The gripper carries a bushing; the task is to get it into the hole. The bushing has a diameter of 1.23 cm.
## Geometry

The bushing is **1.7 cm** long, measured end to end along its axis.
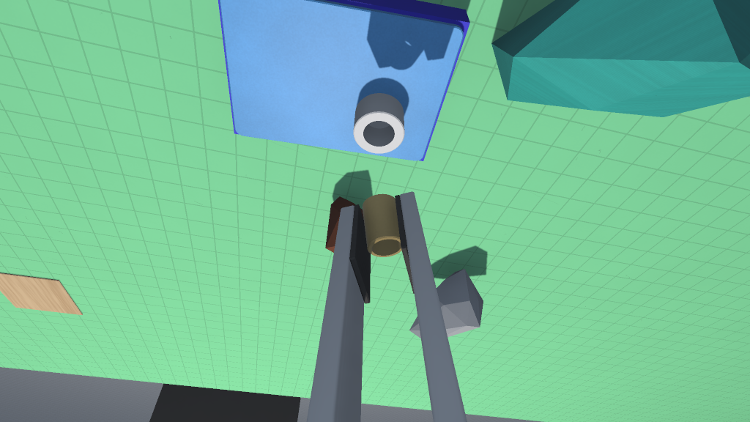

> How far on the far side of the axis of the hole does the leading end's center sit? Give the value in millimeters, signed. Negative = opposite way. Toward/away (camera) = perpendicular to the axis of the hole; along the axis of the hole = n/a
+0.7
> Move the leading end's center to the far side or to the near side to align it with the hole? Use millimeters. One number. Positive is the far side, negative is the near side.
-0.7
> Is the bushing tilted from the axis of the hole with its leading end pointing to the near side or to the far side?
Near side
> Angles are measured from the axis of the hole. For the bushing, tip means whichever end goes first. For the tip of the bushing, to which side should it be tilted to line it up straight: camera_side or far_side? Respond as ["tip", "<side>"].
["tip", "far_side"]
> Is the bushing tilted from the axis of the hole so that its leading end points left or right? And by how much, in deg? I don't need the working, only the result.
Left, 8 deg
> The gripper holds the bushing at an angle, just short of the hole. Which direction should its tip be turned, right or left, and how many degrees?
Right, 8 degrees
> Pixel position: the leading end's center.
[379, 205]
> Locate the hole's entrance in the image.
[378, 134]
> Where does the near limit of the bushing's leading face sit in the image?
[380, 194]
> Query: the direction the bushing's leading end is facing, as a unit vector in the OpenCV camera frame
[-0.11, -0.78, 0.61]
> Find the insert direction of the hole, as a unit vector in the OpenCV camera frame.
[0.02, -0.74, 0.67]
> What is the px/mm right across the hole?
2.4
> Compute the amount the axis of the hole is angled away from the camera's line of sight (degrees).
37 deg
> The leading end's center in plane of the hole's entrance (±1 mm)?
No
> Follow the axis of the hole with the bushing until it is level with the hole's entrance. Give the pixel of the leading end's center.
[381, 135]
